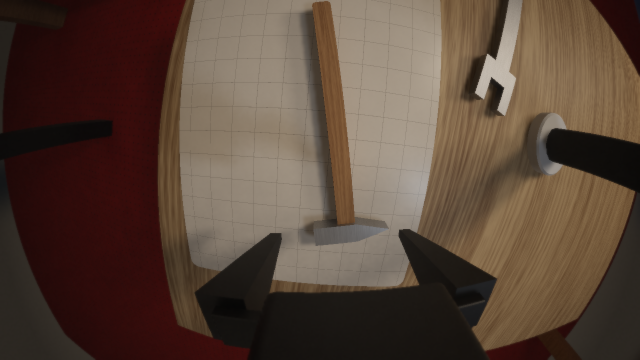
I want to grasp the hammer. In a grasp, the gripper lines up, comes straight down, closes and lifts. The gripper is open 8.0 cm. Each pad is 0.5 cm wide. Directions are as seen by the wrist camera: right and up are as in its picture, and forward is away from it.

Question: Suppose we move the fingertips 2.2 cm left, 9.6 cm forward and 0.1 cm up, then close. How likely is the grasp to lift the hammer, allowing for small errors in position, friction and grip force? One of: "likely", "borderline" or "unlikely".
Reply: unlikely
